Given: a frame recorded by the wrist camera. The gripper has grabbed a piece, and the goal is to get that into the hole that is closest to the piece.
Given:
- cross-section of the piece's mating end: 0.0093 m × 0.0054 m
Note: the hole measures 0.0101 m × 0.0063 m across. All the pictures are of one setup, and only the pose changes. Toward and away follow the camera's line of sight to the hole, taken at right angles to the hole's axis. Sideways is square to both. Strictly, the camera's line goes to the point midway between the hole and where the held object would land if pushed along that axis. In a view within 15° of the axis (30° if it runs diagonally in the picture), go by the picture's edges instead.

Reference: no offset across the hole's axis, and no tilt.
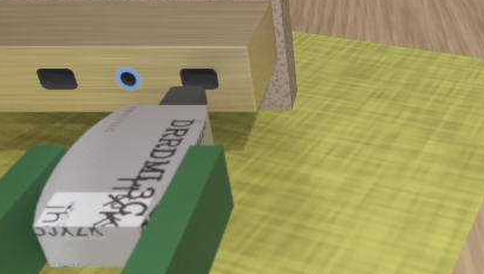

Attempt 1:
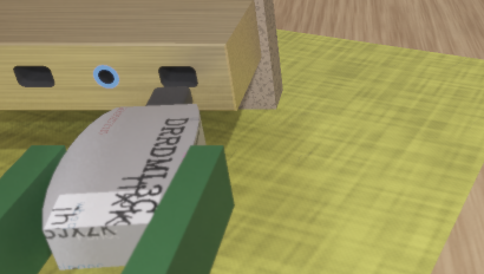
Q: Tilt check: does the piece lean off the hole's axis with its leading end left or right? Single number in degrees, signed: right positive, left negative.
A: -4

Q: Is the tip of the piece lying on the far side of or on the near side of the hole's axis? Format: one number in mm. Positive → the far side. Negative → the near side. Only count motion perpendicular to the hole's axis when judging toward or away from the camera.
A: 0

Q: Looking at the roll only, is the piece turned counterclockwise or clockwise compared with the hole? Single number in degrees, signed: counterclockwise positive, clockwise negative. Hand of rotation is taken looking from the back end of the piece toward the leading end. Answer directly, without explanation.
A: 0

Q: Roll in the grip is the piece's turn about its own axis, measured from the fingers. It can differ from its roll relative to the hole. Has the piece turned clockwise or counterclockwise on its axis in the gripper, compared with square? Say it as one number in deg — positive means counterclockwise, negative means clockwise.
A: 0

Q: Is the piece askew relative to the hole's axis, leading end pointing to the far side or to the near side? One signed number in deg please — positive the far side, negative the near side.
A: 4
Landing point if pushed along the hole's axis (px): (183, 81)

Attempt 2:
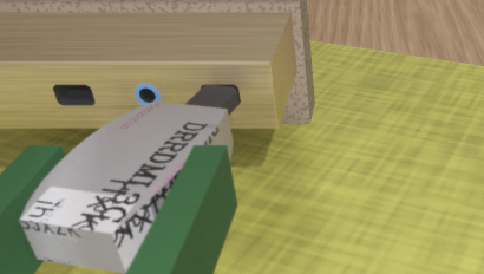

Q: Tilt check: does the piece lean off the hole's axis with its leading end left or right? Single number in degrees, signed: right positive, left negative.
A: 10

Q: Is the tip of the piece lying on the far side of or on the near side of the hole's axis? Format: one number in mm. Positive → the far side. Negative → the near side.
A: -3

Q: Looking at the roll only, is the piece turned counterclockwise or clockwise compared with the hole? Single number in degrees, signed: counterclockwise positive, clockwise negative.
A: 0

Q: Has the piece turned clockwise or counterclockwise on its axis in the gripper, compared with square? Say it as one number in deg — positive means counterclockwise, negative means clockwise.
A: 0

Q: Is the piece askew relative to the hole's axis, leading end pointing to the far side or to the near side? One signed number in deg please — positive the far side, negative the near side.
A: -8
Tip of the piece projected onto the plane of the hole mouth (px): (225, 87)

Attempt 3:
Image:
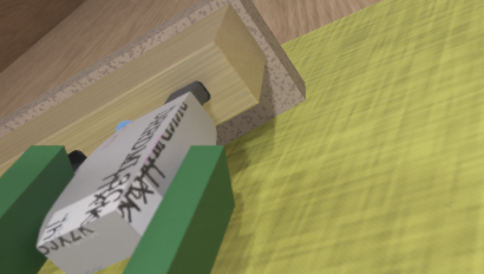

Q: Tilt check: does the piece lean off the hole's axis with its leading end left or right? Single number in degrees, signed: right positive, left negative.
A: 5

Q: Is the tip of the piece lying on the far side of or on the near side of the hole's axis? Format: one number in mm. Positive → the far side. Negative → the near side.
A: -1

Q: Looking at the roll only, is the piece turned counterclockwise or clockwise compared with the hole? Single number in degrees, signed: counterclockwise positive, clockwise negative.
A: 0

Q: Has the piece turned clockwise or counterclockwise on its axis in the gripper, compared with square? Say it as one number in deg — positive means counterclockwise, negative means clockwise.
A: 27

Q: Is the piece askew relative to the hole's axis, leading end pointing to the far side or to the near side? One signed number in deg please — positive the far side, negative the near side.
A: -7
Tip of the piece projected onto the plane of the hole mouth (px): (190, 92)

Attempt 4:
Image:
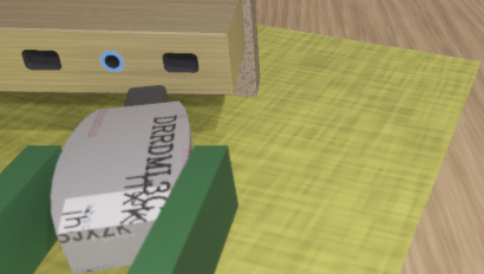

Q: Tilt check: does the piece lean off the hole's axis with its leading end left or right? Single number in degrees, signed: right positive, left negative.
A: -7

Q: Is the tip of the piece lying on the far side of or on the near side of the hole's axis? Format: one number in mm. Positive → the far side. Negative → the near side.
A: -1

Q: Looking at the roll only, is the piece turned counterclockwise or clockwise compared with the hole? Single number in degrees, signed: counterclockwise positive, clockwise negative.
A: 4

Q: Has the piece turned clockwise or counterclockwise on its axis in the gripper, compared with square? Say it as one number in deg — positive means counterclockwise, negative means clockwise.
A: 0
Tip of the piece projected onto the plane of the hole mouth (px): (170, 54)

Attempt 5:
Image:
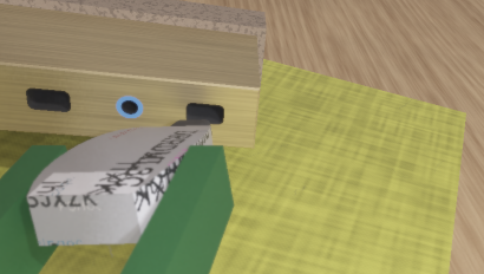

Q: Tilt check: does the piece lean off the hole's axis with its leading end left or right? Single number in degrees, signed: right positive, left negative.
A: 15

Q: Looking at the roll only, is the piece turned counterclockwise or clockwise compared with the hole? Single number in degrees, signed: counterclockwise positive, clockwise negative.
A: 12

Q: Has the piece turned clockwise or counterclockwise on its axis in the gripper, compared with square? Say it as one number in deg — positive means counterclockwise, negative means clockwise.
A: 1

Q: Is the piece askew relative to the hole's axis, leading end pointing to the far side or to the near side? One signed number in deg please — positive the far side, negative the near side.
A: 13
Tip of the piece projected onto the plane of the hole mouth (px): (196, 114)

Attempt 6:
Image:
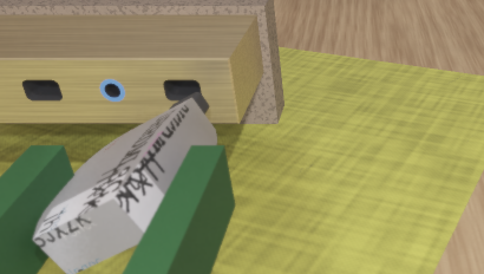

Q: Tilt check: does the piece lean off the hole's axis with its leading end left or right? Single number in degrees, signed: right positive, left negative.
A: 0

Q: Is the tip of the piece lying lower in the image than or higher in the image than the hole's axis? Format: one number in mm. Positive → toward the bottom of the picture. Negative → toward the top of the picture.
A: 0

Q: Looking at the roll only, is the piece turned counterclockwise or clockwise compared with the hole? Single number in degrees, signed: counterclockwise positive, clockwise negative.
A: 27

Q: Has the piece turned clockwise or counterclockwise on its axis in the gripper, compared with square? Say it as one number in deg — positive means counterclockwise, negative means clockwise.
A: 27

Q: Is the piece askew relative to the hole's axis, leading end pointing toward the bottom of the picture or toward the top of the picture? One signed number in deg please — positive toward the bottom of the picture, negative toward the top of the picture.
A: 3
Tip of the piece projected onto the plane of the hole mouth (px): (201, 90)

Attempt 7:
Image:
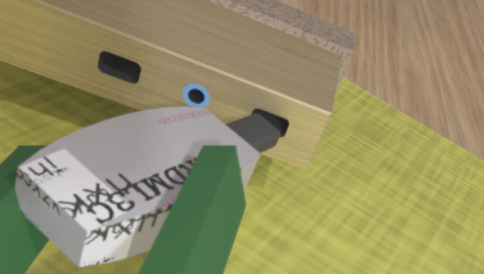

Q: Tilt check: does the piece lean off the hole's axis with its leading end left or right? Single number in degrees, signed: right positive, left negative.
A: 30

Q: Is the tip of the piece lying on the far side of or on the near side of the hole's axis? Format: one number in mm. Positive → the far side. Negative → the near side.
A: 0

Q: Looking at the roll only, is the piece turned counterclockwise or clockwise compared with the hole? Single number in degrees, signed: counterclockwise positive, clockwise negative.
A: -3

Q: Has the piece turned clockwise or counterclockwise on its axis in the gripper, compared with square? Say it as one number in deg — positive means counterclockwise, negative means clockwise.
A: -30
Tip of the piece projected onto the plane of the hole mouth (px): (268, 122)
